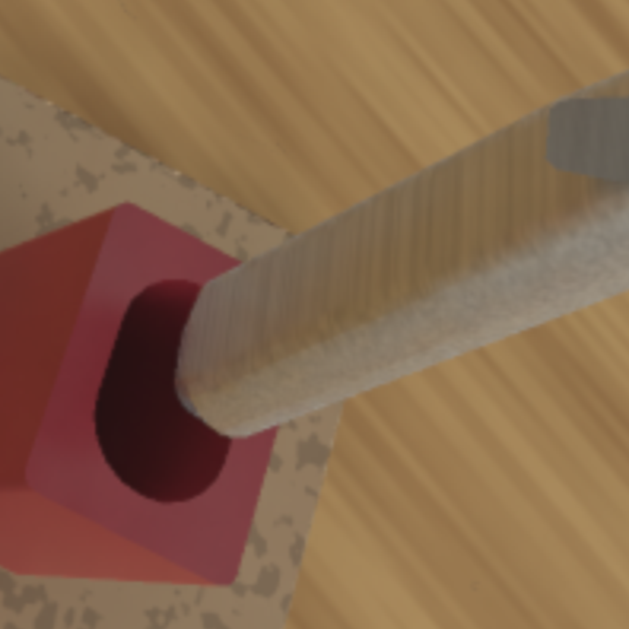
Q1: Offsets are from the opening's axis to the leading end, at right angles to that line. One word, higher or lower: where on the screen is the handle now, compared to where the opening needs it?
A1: higher
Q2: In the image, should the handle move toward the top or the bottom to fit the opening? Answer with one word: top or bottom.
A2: bottom
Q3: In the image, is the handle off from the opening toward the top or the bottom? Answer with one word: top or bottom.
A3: top
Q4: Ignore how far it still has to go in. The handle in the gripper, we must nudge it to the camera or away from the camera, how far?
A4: Away from the camera, 2 mm.
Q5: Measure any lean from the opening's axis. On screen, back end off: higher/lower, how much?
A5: Higher, 10.1°
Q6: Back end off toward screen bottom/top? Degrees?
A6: Toward screen top, 10.1°
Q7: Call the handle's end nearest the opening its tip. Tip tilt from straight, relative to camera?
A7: 10.0° toward the camera.
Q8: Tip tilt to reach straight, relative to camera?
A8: 10.0° away from the camera.
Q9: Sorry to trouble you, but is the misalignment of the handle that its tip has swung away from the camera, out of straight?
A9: No
